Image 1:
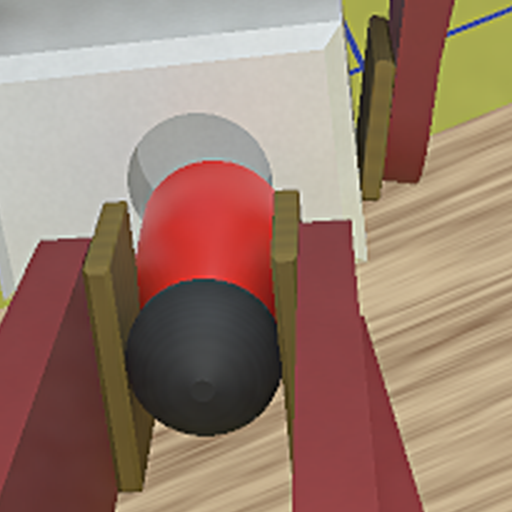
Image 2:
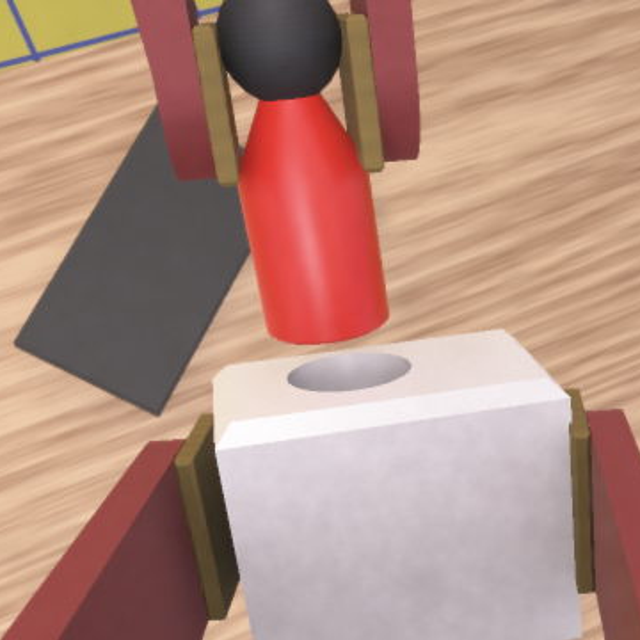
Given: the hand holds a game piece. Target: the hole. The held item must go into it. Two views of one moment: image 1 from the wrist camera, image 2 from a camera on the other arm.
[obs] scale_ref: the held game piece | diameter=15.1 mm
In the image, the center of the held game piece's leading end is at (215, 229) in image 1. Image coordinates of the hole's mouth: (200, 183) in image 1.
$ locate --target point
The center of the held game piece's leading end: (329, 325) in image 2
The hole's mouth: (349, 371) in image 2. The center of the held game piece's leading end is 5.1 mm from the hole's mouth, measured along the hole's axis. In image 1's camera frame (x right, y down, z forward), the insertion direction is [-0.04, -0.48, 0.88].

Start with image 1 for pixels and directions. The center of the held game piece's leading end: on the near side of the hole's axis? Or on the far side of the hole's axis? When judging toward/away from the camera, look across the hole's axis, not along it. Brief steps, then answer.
Image 1: leading end at (215, 229), hole at (200, 183)
Image 2: leading end at (329, 325), hole at (349, 371)
Let g be the gap along the axis, d the offset away from image 1's camera, and s the offset to the right in image 1
s ≈ 2.3 mm
In image 1 it looks 4.4 mm out along the axis: 0.35 g + 0.94 d - 0.02 s = 4.4
In image 2 it looks 5.9 mm out along the axis: 0.96 g + 0.29 d + 0.06 s = 5.9
Solving: g = 5.2 mm, d = 2.8 mm
Answer: Far side
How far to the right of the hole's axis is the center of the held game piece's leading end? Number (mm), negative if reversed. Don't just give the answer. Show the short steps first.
Leading end at (215, 229), hole at (200, 183)
Gap along the axis ≈ 5.1 mm
Pushed straight in, it lands at (218, 211)
Its miss has a component of 21.9 px right
Scale that way ≈ 9.45 px/mm
Offset = 21.9 / 9.45 = 2.3 mm
Answer: 2.3
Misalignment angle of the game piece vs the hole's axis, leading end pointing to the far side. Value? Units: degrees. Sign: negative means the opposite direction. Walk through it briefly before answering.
Leading end at (215, 229)
30 mm back along its center line: (206, 345)
If it were straight, that would be at (197, 359)
The difference has a component of 15.0 px to the near side
At about 10.27 px/mm, that's 15.0 / 10.27 = 1.5 mm
Its rear end leans asin(1.5 / 30) = 3° that way, so its leading end points to the far side
Answer: 3
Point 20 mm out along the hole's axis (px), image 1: (187, 257)
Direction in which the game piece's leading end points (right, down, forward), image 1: [-0.07, -0.44, 0.90]
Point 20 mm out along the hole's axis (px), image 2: (326, 205)
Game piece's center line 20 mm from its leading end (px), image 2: (300, 158)
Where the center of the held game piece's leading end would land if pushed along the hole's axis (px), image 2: (335, 365)
